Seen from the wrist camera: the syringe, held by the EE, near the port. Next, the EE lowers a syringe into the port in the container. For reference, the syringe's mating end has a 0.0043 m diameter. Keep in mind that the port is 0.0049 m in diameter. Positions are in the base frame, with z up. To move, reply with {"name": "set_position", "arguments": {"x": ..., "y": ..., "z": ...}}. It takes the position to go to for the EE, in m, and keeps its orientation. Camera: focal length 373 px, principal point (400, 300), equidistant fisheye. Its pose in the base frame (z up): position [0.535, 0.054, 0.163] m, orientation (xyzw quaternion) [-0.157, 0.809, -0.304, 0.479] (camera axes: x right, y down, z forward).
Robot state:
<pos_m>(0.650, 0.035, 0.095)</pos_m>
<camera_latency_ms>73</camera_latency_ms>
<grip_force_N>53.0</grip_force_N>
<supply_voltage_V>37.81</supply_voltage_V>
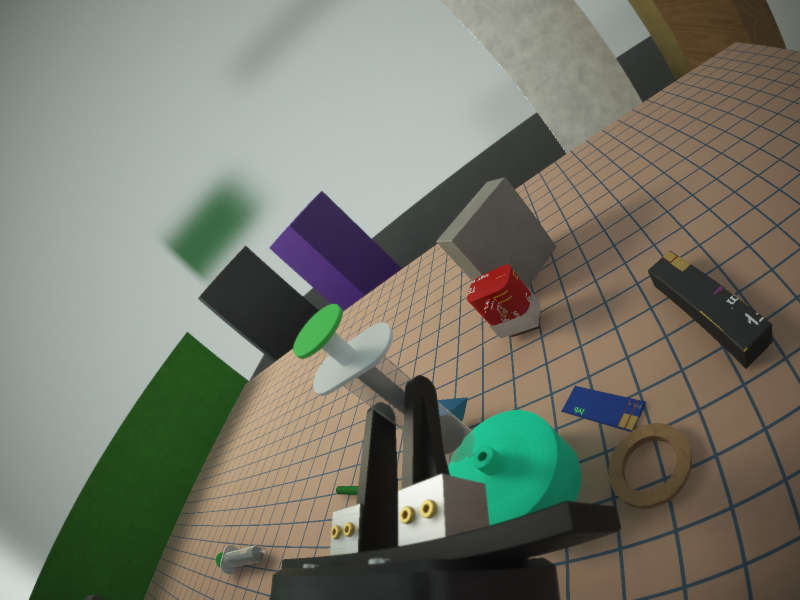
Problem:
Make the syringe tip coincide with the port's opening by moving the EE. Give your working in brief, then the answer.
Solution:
Now at (0.650, 0.035, 0.095)
Move by (-0.002, -0.002, -0.005)
x: 0.650 - 0.002 = 0.648
y: 0.035 - 0.002 = 0.033
z: 0.095 - 0.005 = 0.090
=> {"name": "set_position", "arguments": {"x": 0.648, "y": 0.033, "z": 0.090}}
